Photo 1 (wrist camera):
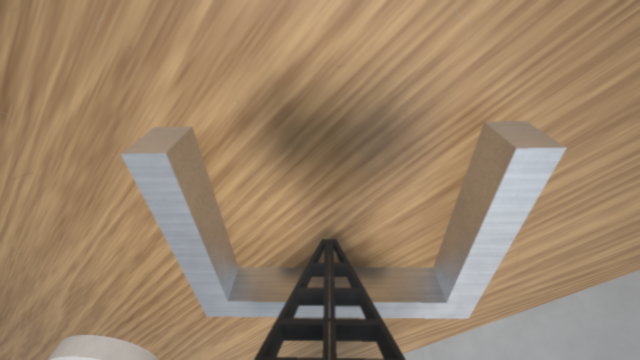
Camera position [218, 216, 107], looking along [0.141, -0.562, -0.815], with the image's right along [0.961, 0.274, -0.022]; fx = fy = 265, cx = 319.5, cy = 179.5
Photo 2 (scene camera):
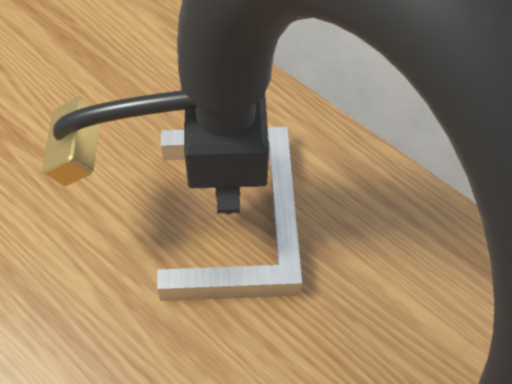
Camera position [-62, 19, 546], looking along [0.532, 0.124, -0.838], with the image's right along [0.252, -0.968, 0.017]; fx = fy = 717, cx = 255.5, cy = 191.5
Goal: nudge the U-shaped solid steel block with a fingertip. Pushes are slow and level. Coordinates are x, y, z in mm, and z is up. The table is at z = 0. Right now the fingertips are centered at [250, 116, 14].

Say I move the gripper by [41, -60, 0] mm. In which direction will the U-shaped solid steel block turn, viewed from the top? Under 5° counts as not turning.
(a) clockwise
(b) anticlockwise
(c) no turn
c
